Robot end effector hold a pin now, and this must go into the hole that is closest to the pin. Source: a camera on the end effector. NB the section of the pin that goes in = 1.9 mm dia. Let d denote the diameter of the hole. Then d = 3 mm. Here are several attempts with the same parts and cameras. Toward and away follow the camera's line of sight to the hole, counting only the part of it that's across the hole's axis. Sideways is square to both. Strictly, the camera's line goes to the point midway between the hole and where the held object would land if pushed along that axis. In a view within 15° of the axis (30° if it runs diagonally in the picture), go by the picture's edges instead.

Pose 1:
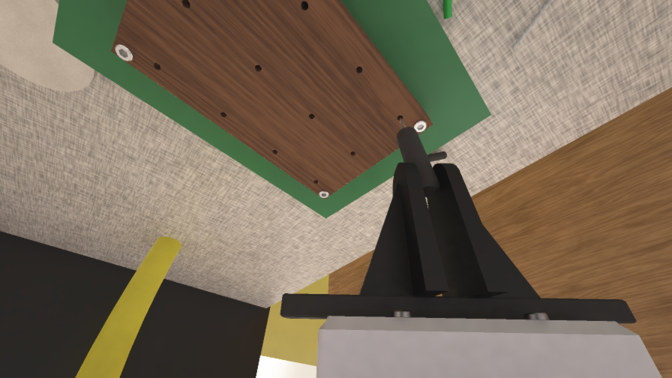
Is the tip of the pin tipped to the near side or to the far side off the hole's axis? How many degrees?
0 deg

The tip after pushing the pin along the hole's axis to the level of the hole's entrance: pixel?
(400, 117)

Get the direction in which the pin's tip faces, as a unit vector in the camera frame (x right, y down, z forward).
[0.01, -0.69, 0.72]

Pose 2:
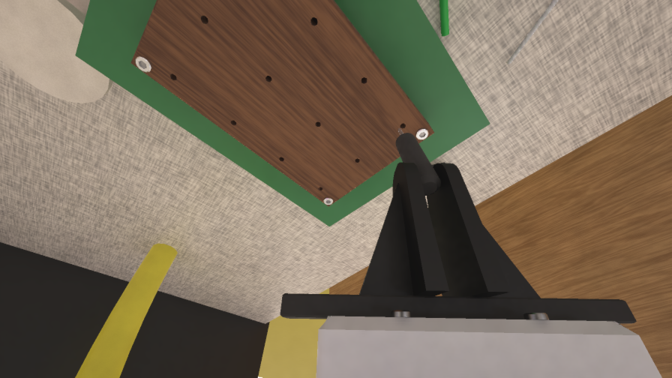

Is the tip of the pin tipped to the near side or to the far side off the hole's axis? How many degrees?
Far side, 4 deg

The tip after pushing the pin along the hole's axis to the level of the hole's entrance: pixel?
(397, 125)

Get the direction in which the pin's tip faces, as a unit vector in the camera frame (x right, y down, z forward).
[0.02, -0.59, 0.81]

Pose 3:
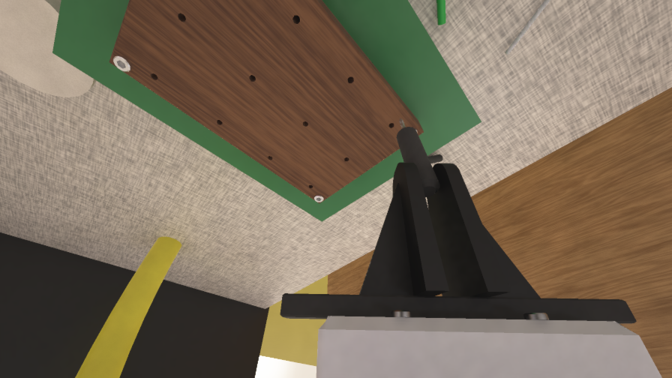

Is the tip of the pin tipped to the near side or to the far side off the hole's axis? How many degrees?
0 deg

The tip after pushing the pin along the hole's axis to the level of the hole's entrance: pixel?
(400, 117)

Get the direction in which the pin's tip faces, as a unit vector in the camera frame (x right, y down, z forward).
[0.01, -0.69, 0.72]

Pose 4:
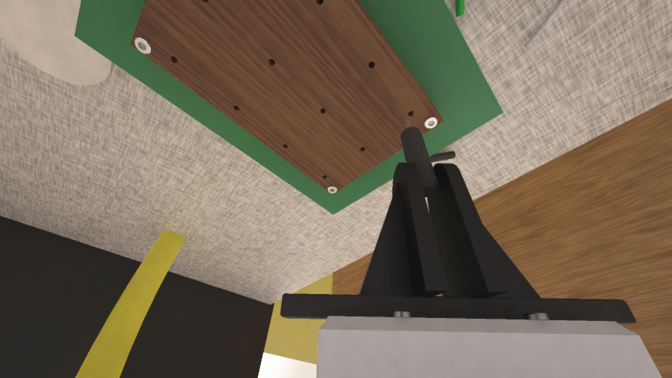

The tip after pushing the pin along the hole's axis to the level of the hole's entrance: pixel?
(405, 116)

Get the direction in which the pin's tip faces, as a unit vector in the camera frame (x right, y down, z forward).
[0.08, -0.69, 0.72]

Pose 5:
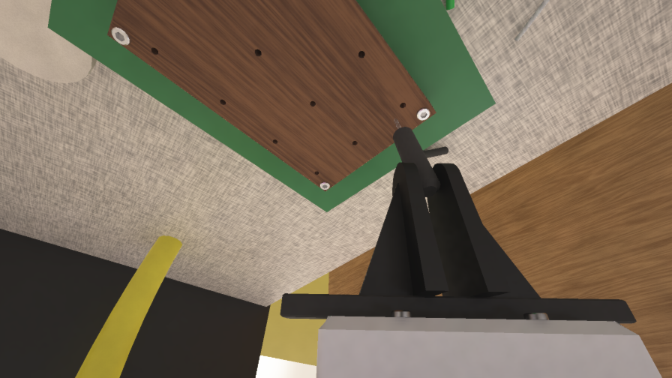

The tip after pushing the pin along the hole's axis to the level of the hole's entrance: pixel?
(394, 116)

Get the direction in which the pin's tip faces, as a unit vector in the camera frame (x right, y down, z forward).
[-0.04, -0.69, 0.72]

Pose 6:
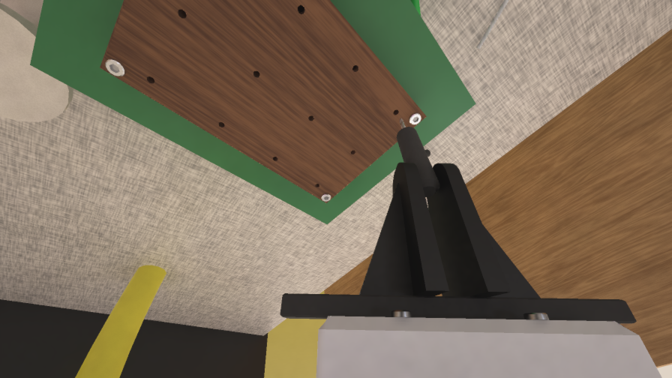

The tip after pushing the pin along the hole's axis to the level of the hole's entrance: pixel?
(395, 112)

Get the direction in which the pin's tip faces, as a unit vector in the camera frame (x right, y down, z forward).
[0.01, -0.69, 0.72]

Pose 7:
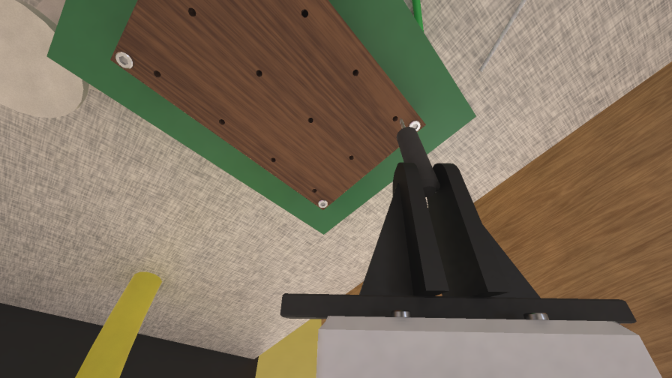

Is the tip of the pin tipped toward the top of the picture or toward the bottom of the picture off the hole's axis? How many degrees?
Up, 9 deg

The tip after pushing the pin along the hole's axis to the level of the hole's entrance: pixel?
(396, 114)

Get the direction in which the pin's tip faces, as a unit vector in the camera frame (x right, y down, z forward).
[0.01, -0.69, 0.72]

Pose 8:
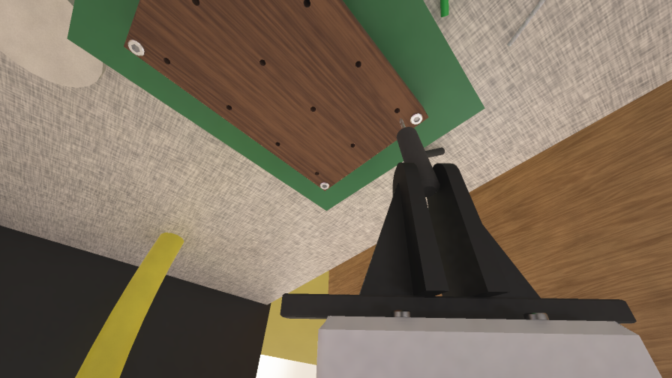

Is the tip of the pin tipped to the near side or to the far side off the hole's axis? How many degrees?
0 deg

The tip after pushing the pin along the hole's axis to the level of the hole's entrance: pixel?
(397, 110)

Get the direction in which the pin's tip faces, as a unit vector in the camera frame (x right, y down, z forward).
[0.01, -0.69, 0.72]
